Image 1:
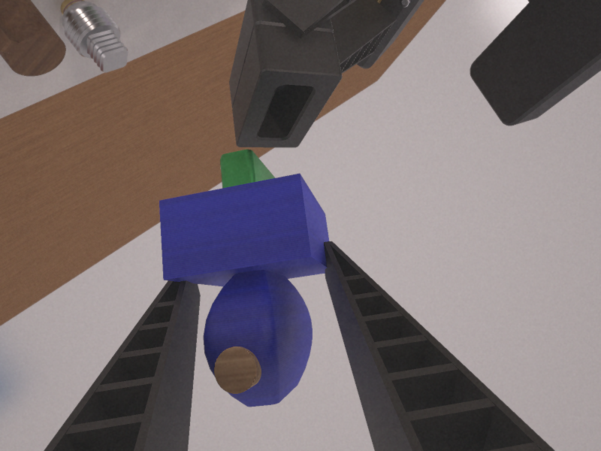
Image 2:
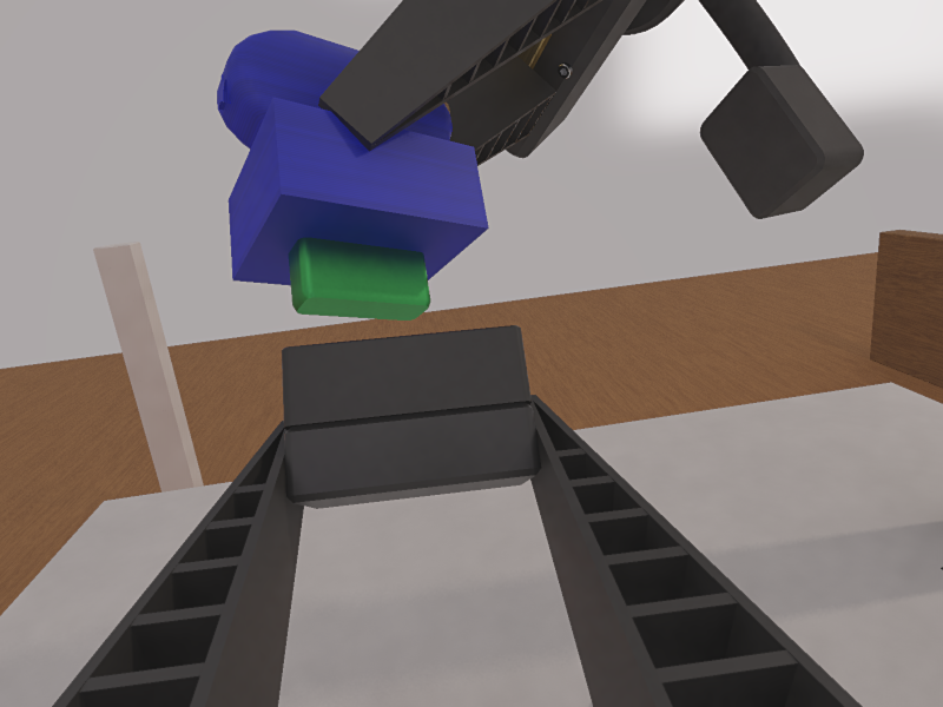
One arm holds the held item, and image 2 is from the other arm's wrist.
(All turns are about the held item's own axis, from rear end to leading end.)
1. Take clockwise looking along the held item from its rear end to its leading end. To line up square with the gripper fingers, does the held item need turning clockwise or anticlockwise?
clockwise
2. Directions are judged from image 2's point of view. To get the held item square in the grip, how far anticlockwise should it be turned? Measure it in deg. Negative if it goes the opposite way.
15
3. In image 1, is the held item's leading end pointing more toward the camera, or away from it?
away
